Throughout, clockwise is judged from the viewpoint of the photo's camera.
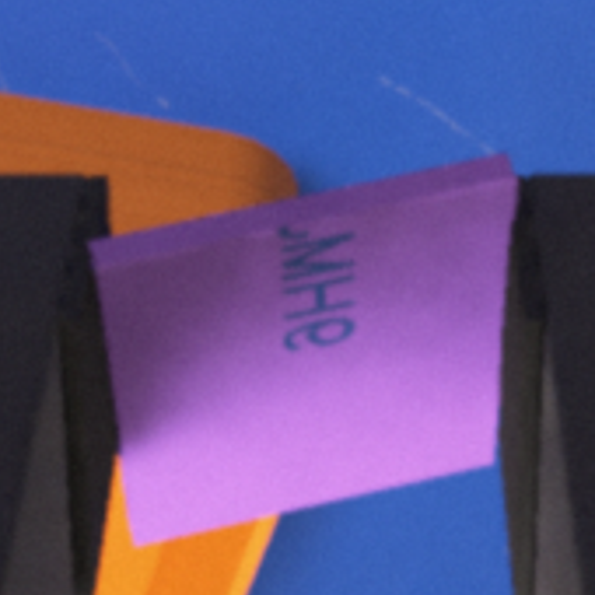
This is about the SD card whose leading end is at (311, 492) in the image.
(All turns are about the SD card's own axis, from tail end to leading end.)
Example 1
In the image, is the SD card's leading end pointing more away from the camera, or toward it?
Away

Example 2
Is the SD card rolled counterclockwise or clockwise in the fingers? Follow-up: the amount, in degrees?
Counterclockwise, 15°
